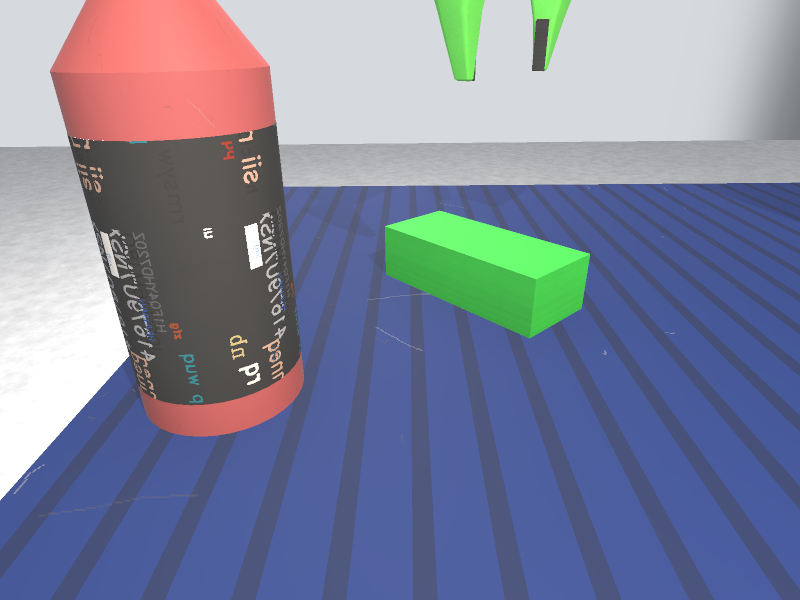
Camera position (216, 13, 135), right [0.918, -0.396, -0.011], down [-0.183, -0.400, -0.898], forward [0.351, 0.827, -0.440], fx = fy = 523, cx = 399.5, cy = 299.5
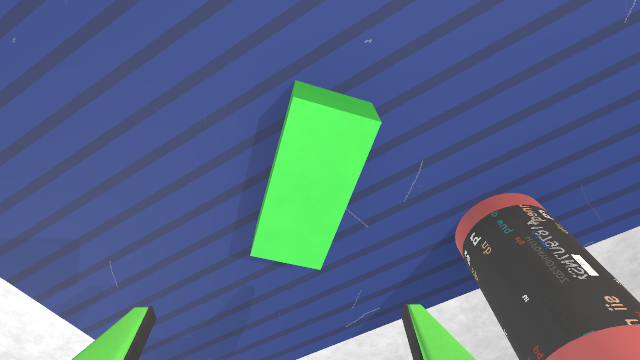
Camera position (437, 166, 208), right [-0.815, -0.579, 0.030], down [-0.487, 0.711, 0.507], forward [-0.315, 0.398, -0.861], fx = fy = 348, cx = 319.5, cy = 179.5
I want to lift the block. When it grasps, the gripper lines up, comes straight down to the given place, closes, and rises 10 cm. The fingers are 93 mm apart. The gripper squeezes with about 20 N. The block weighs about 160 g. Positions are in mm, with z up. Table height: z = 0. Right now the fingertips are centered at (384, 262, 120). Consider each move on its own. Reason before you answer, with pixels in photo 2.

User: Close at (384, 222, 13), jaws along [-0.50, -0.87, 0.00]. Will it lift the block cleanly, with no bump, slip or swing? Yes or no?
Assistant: Open fingertips: (260, 154) and (402, 90)
Their height above the table: 13 mm
Way in: clear.
The fingers overlap it by 20 mm from their tips.
They meet a corner or a slope.
That's too steep for friction to hold.
Answer: No

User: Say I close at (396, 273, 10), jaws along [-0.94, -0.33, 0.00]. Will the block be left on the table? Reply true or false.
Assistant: Open fingertips: (192, 156) and (333, 189)
Their height above the table: 10 mm
Way in: a finger hits the block at (338, 204).
Answer: true

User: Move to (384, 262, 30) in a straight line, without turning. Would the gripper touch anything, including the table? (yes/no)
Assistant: Path of the gripper's tip: (280, 310) to (290, 185)
Height above the table: 120 mm to 30 mm
Nothing is in the way.
Answer: no
